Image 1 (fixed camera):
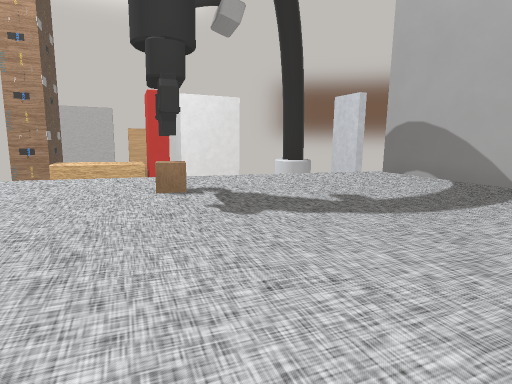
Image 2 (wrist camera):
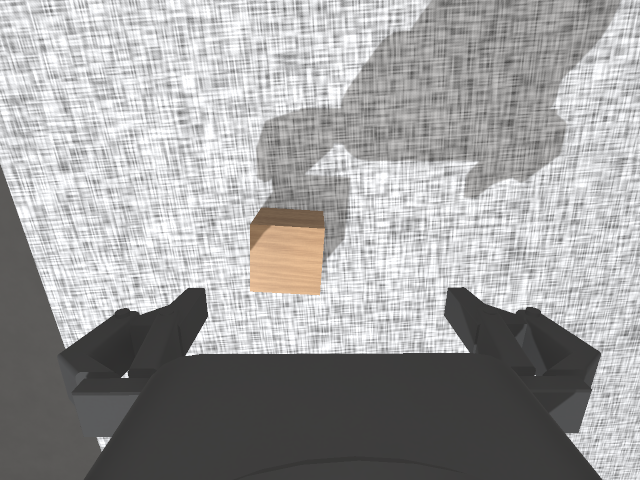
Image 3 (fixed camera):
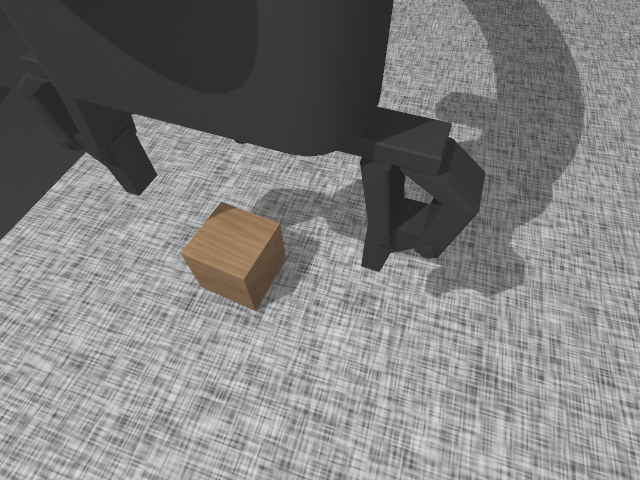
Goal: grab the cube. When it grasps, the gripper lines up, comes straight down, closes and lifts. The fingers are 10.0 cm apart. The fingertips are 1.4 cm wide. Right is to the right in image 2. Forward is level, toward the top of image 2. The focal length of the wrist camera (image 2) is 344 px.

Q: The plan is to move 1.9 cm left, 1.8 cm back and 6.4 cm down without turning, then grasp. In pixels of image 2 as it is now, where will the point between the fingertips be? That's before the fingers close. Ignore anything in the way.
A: [292, 277]

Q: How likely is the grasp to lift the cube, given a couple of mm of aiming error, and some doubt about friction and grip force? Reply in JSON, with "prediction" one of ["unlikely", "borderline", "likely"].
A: {"prediction": "borderline"}

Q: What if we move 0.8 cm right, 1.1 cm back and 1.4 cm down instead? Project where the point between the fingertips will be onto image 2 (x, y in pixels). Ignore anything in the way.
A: [343, 308]

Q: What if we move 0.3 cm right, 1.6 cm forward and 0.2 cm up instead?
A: [334, 269]

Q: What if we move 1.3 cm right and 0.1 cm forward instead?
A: [358, 299]

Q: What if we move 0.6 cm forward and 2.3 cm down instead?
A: [325, 267]

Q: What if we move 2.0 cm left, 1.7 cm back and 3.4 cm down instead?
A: [287, 299]

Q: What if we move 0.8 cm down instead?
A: [326, 293]

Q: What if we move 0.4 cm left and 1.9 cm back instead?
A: [317, 341]

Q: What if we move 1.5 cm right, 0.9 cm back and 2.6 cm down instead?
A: [354, 293]
